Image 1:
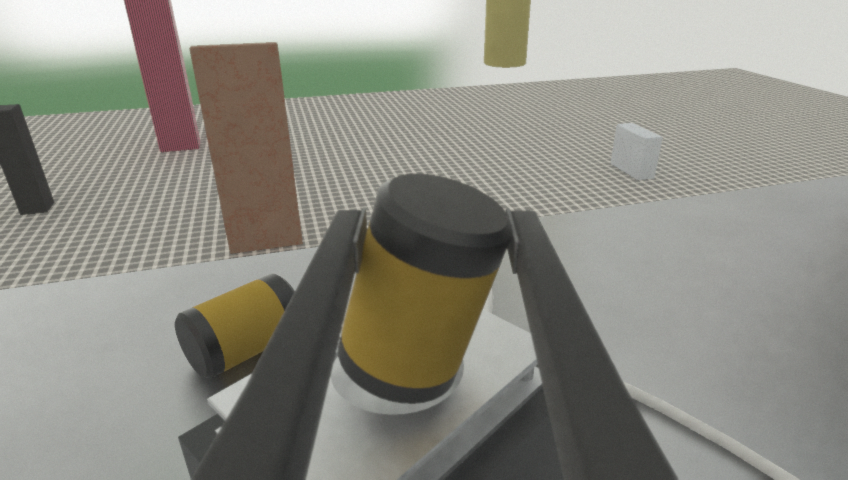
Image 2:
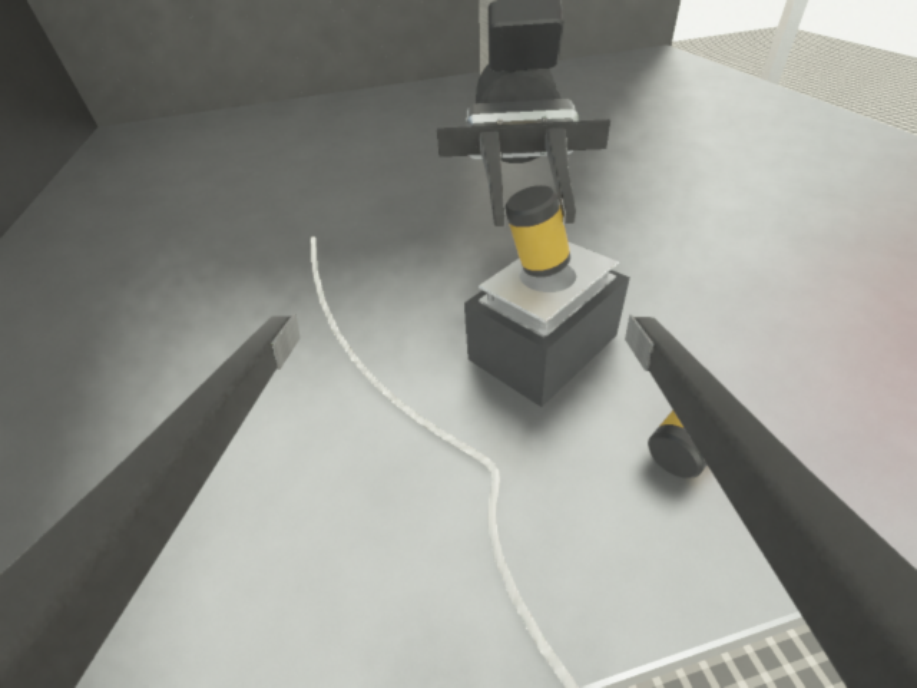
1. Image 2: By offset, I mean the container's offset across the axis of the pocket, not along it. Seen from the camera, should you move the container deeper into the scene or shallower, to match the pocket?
Shallower

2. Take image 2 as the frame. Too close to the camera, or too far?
Too far.

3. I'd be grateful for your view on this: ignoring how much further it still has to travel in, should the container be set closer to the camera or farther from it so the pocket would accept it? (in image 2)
closer

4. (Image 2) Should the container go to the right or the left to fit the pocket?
It should go to the right.

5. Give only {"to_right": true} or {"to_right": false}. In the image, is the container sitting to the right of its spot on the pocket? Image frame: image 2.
{"to_right": false}

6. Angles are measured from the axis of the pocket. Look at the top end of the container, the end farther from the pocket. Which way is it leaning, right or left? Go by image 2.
Left

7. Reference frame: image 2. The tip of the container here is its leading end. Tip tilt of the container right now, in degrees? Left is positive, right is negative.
-16°
